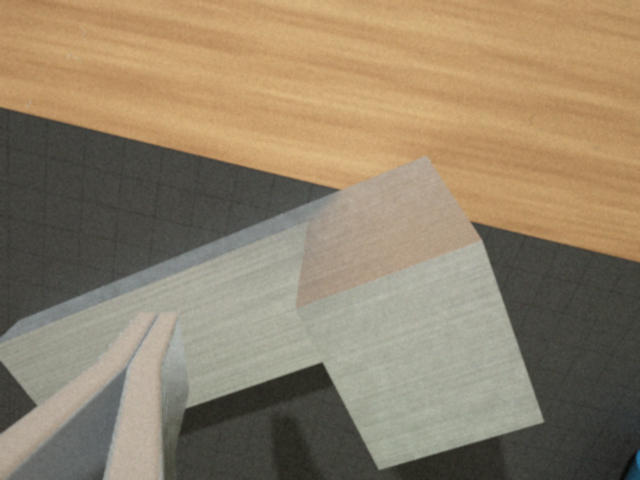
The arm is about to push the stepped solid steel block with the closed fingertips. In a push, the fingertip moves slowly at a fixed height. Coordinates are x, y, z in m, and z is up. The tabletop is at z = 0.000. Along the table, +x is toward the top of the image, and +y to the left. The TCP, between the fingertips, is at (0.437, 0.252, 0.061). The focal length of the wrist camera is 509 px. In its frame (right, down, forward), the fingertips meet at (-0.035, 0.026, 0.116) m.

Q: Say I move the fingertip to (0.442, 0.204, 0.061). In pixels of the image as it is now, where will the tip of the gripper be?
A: (374, 341)

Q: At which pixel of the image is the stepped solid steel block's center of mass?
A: (296, 311)

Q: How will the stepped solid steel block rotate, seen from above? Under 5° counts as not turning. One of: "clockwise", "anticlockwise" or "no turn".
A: clockwise
